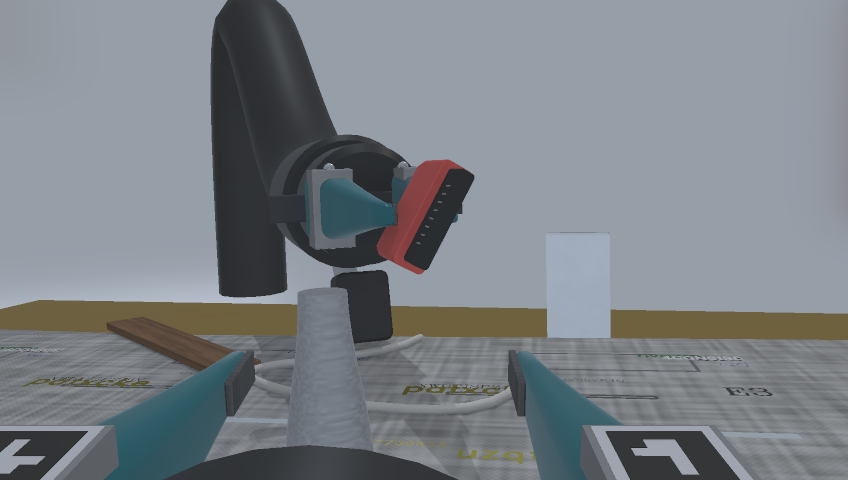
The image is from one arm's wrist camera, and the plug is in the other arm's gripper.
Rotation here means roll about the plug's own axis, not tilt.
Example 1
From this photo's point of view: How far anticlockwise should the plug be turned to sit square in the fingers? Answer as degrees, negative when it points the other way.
30
